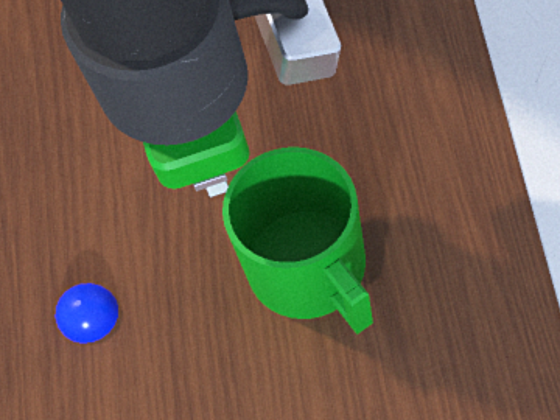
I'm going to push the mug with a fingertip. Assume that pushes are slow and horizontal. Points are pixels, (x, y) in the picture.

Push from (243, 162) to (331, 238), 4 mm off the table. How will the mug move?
It slides, and turns clockwise by about 25° (seen from above).
